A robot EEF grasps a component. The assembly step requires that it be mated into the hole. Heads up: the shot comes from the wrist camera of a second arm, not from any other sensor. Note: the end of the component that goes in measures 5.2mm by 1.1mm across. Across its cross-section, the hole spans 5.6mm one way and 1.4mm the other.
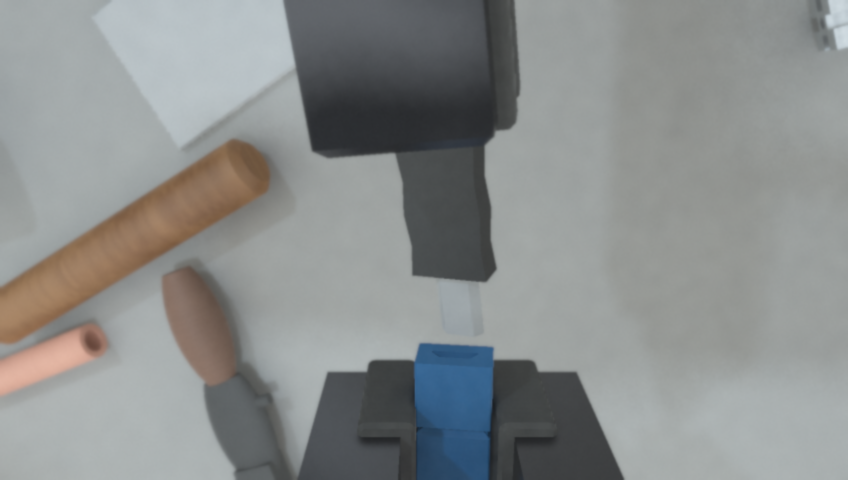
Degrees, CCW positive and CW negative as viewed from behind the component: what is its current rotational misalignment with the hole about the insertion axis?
-18.5°
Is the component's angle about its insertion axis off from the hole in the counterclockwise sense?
No.
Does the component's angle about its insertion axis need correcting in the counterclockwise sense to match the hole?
Yes.
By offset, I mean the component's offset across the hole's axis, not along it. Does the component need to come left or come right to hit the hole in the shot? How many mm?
Left, 0.7 mm
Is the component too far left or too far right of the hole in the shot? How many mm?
Right, 0.7 mm
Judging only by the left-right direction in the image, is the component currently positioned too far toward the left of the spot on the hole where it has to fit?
No
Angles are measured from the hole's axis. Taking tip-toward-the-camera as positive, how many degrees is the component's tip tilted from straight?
-1.7 degrees
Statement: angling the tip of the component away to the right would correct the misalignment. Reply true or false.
false
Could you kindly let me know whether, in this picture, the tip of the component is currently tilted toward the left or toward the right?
The tip is tilted toward the right.
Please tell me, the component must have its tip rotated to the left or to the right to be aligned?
To the left.
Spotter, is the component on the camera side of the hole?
Yes
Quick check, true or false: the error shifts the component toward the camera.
True
